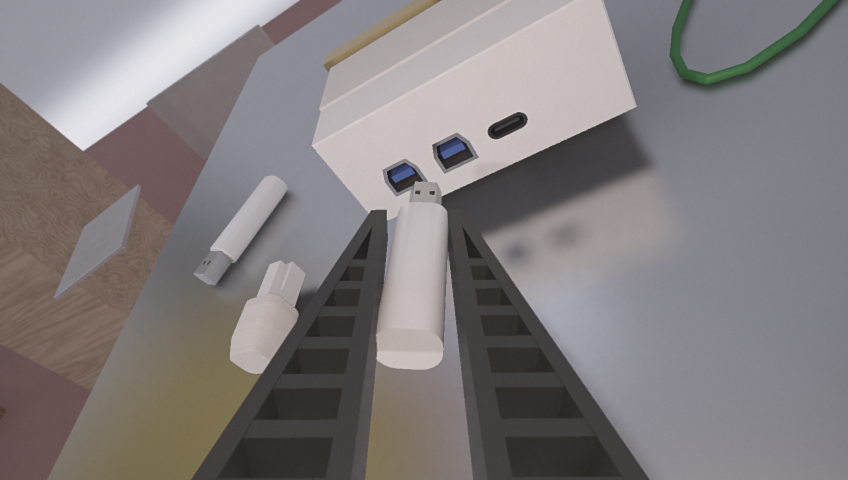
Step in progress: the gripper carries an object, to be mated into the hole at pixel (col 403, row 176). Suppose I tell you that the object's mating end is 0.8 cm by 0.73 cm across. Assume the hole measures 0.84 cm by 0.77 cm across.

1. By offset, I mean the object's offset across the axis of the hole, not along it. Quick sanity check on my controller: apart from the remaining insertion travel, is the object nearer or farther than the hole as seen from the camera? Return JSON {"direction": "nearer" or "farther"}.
{"direction": "nearer"}

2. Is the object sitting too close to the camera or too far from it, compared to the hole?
Too close

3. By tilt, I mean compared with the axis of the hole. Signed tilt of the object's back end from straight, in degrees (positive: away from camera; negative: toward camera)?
-7.9°

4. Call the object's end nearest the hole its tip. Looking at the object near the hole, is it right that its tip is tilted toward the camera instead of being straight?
No

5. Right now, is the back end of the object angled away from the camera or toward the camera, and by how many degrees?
Toward the camera, 7.9 degrees

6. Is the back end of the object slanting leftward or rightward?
It slants leftward.

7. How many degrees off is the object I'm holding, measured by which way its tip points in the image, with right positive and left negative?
4.5°

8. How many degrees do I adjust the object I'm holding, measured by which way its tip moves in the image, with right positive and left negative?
-4.5°

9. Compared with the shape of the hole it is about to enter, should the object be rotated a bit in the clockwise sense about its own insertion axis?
No

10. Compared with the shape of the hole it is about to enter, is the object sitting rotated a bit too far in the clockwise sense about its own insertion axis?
Yes

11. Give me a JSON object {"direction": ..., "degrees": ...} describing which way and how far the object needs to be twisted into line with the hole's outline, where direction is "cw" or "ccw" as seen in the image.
{"direction": "ccw", "degrees": 30.0}

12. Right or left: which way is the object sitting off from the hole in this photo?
right

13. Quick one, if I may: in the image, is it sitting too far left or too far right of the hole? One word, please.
right
